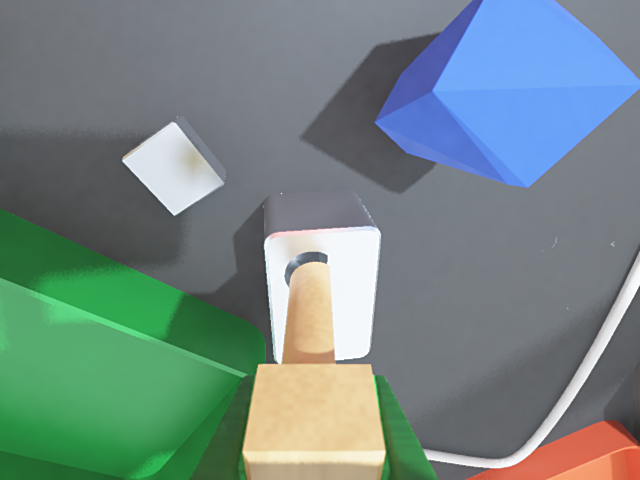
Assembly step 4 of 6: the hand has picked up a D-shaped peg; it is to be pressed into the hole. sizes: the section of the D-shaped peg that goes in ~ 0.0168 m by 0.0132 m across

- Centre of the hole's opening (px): (311, 274)
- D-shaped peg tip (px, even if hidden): (315, 281)
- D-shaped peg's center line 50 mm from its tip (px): (314, 417)
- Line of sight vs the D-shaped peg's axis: 36°
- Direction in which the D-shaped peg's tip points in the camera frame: [-0.01, -0.49, 0.87]
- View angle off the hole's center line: 35°
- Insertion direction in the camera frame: [-0.14, -0.49, 0.86]
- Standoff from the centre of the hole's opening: 3 mm
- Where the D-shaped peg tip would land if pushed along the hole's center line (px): (314, 276)
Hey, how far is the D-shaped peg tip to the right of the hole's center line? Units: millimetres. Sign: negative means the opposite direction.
1
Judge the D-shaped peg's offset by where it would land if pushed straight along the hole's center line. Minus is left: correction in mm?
-1 mm
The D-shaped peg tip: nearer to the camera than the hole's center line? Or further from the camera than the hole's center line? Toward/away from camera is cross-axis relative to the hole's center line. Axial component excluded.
Further
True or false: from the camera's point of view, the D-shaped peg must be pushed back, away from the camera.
False
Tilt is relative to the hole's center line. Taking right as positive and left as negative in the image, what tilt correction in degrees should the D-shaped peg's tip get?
-7°
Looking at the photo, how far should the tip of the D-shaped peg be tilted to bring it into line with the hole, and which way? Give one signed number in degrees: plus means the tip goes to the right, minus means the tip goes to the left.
-7°
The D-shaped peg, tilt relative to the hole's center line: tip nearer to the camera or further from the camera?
Further
